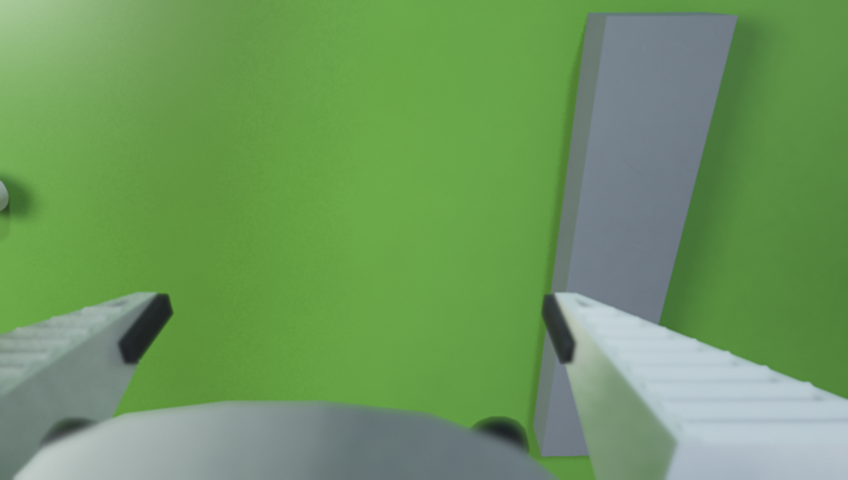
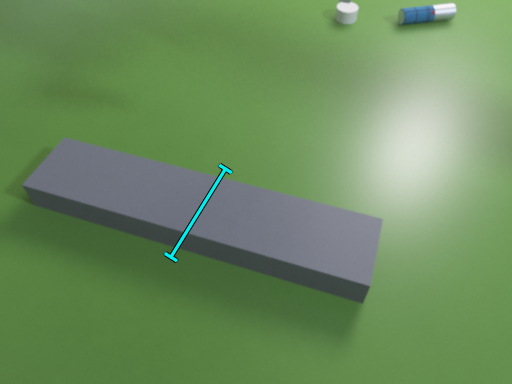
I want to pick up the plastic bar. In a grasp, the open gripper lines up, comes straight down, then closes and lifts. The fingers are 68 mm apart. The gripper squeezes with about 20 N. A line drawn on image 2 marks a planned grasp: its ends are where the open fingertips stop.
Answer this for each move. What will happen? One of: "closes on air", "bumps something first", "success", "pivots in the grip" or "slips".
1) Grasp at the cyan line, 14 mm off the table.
success
